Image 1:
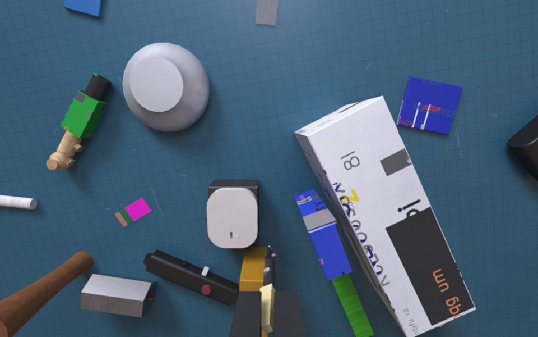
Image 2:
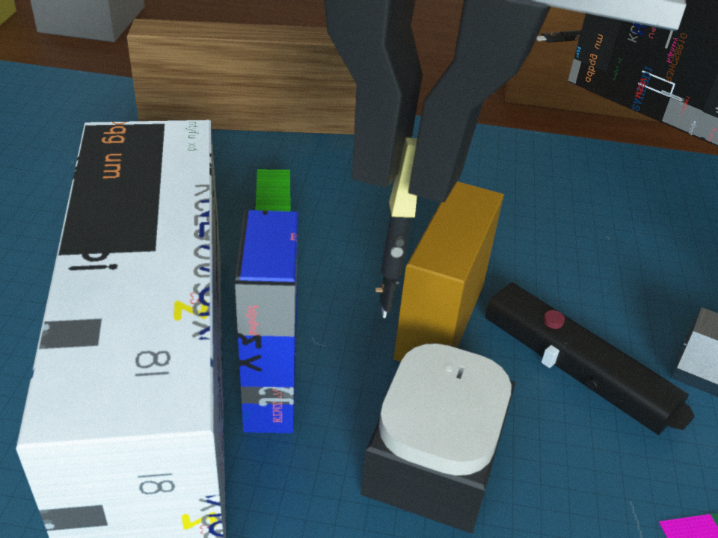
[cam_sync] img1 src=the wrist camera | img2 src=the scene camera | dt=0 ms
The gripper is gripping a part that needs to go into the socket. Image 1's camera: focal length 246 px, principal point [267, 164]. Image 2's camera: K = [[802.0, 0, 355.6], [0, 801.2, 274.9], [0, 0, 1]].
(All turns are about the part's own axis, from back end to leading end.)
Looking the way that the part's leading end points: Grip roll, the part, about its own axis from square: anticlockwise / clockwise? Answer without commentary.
anticlockwise

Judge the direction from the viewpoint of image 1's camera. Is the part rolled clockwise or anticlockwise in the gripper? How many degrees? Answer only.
anticlockwise, 24 degrees

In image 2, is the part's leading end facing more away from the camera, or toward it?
away

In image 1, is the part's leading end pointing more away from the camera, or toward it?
away

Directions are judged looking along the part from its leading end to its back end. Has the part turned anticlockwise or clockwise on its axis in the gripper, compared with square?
clockwise

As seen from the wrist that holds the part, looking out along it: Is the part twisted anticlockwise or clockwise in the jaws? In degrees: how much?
anticlockwise, 24 degrees
